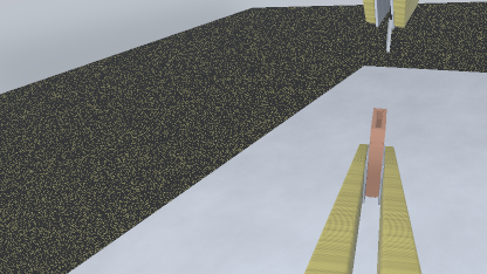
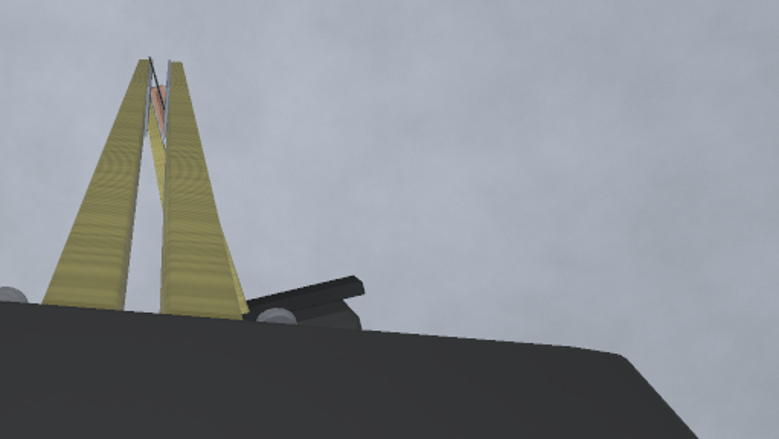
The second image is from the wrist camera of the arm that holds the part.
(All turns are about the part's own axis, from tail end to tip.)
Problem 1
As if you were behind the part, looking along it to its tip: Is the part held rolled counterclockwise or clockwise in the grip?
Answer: counterclockwise

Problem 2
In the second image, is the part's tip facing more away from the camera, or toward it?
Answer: away

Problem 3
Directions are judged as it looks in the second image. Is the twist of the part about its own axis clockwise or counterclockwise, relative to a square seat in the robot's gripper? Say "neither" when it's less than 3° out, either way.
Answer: counterclockwise
